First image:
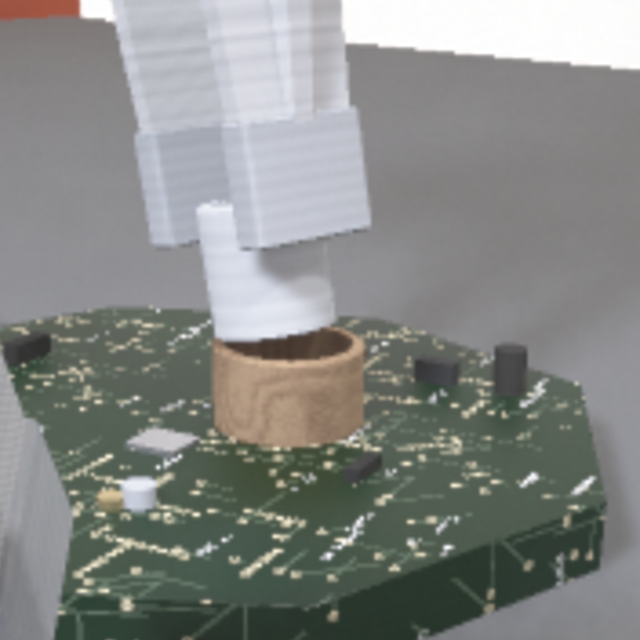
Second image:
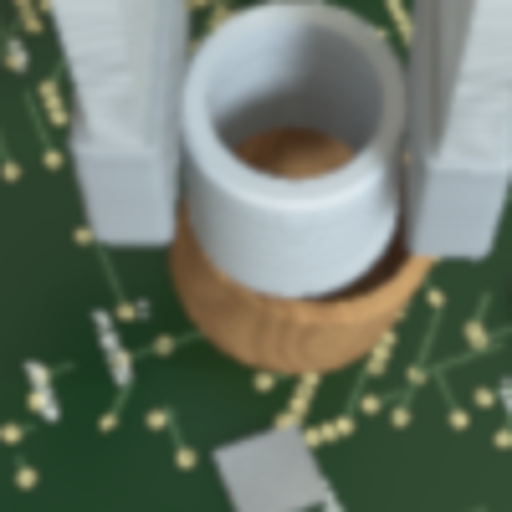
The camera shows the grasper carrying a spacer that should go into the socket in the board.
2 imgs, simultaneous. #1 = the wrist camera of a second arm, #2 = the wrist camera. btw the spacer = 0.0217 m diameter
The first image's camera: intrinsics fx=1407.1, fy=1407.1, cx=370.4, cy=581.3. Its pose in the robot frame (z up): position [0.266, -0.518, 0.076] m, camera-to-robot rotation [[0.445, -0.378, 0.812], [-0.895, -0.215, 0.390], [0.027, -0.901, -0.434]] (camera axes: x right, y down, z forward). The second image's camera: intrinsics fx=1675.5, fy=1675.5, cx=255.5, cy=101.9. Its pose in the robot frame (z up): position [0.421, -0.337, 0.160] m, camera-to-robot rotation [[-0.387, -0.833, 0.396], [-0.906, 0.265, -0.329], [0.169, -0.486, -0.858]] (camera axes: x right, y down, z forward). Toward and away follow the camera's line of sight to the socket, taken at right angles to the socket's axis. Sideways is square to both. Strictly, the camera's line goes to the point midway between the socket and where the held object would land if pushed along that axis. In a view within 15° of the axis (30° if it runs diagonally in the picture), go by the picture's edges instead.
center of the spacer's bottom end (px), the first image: (275, 327)
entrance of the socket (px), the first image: (288, 341)
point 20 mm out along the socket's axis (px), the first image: (289, 228)
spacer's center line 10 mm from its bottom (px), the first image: (267, 270)
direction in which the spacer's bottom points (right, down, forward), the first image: [0.12, 0.94, 0.33]
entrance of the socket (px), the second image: (316, 202)
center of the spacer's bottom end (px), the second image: (292, 197)
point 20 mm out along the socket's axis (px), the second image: (358, 110)
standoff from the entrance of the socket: 2.1 mm
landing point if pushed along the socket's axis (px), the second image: (288, 206)
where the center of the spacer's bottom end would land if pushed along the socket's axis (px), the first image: (275, 338)
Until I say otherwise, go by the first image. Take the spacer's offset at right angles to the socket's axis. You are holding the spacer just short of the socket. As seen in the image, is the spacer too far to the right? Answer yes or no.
No
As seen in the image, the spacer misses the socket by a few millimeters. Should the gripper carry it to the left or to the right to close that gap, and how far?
To the right, 2.4 mm
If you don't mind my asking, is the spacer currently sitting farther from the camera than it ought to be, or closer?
farther
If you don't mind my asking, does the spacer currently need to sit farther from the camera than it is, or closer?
closer
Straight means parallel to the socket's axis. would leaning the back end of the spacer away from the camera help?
no
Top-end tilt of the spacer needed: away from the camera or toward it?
The top end needs tilting 6.7° toward the camera.
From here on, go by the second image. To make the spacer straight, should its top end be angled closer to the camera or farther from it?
It should be angled farther from the camera.
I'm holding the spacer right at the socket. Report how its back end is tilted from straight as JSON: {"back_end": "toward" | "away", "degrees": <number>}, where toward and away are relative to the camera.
{"back_end": "toward", "degrees": 6.1}
